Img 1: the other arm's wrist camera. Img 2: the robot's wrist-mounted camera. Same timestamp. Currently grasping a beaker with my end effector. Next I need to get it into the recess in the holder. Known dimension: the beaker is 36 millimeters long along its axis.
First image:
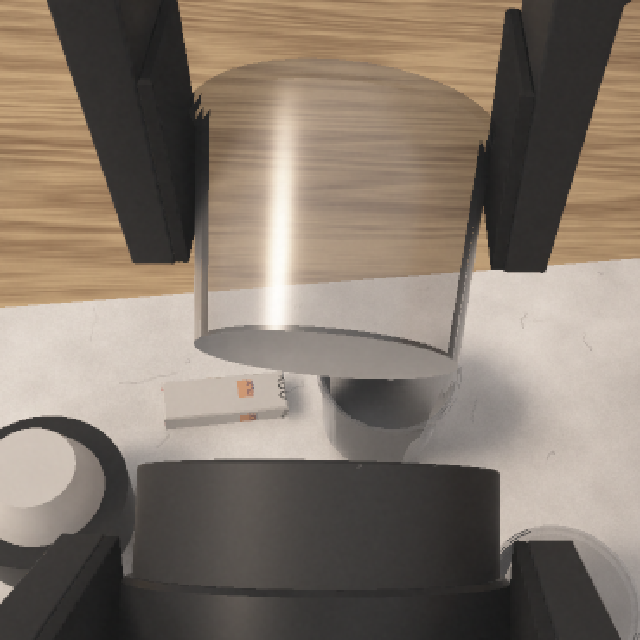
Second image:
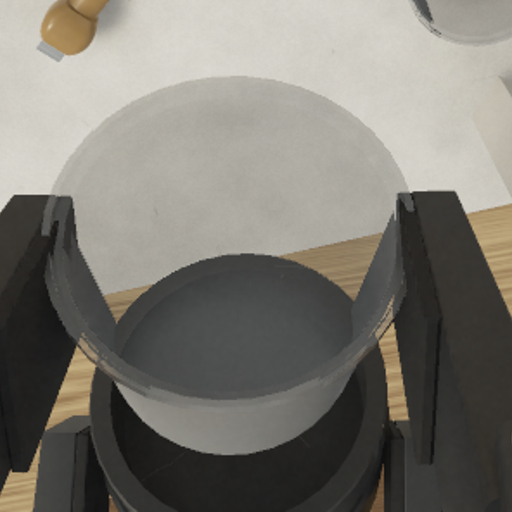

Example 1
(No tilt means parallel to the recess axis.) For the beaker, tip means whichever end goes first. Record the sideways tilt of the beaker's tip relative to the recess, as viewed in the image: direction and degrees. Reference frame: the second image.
Left, 3°

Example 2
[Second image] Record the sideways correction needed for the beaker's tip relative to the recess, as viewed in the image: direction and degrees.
Right, 3°

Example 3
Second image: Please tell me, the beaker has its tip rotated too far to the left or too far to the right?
Too far to the left.

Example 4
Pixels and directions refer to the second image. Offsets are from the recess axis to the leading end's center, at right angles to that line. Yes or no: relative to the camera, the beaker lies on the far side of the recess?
Yes

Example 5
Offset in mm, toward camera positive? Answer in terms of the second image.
-3.5 mm

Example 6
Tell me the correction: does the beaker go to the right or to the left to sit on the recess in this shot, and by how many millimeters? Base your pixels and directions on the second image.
To the left, 1.1 millimeters
